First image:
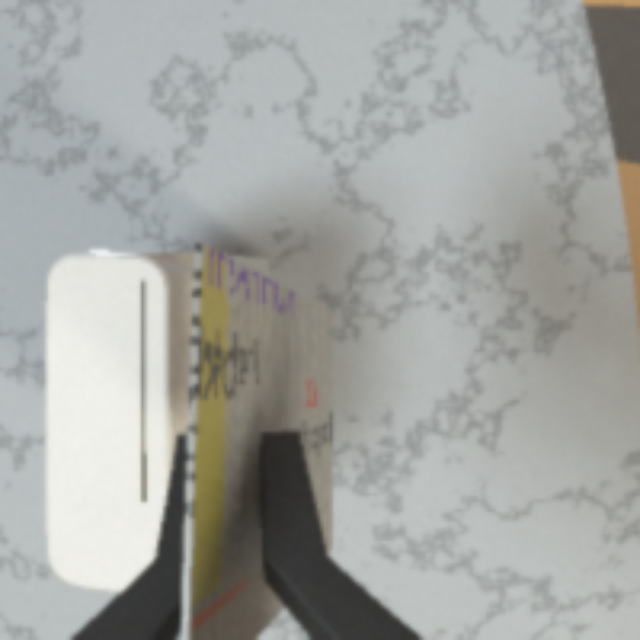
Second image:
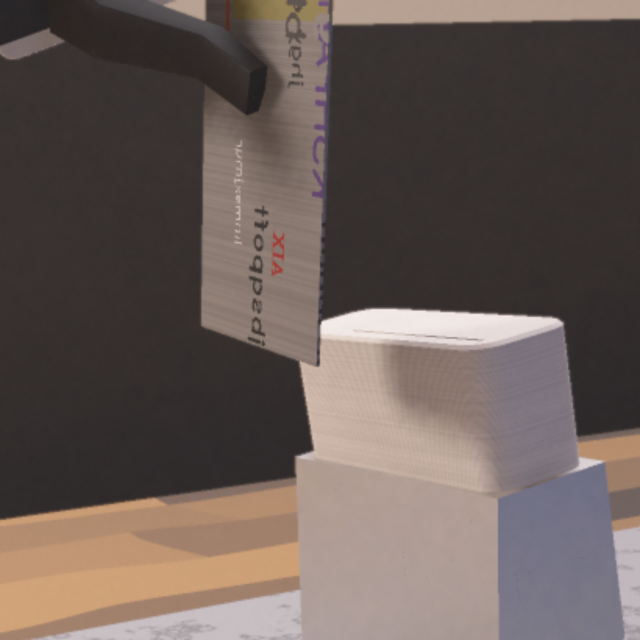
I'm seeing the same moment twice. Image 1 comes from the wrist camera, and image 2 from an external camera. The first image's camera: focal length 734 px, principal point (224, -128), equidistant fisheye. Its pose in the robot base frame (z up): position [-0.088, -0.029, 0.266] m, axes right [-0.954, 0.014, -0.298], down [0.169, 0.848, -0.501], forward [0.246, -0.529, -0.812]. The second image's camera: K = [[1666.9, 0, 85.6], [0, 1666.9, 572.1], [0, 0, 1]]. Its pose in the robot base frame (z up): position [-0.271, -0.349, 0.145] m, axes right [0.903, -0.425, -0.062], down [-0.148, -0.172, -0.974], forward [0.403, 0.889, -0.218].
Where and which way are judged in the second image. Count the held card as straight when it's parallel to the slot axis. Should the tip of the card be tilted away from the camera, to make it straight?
No
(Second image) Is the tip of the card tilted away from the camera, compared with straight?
Yes
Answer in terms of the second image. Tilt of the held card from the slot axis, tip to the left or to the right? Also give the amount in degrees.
left, 11°
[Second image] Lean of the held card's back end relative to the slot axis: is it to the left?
no
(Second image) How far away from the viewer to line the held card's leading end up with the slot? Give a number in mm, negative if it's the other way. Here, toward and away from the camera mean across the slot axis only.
+15.7
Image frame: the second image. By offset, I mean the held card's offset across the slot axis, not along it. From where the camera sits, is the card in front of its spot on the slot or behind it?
in front
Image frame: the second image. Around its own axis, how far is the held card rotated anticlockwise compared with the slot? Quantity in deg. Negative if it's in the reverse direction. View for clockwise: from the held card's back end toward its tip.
0
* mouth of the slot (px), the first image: (142, 393)
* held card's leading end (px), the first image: (330, 431)
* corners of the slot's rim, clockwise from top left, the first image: (140, 283), (145, 283), (147, 499), (141, 498)
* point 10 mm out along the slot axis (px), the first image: (130, 399)
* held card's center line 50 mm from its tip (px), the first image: (274, 455)
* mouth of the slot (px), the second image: (414, 335)
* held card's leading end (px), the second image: (257, 345)
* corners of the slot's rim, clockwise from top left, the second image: (352, 331), (357, 330), (482, 339), (478, 340)
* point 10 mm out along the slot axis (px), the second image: (408, 295)
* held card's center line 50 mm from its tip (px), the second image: (262, 135)
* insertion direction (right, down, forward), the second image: [0.20, 0.94, 0.28]
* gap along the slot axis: 7.0 mm
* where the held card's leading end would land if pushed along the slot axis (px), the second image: (261, 373)
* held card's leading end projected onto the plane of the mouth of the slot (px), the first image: (331, 424)
